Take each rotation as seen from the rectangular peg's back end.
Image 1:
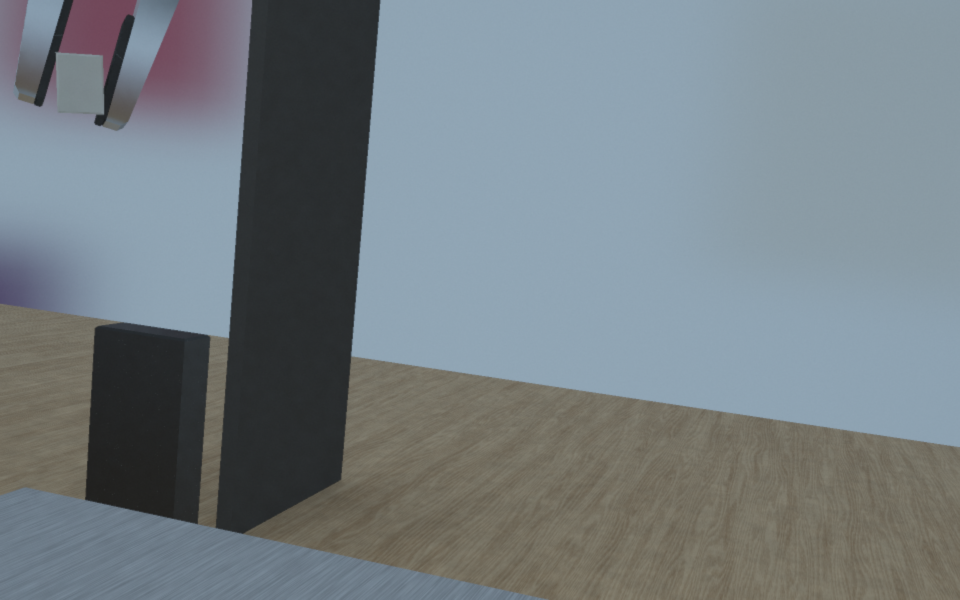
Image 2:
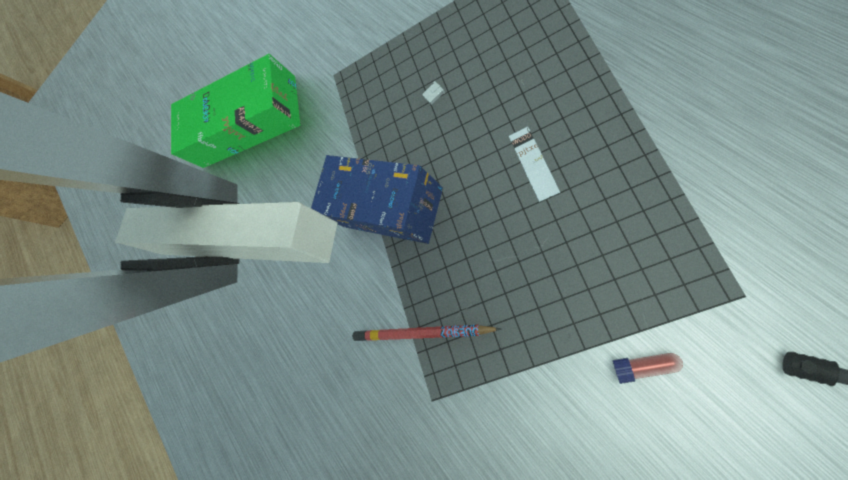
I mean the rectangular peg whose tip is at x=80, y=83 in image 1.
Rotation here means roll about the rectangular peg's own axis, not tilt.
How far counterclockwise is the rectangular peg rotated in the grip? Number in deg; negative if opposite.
-16.7

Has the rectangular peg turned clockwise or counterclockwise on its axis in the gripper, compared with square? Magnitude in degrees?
clockwise, 16.7°

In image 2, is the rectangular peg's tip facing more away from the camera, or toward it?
away
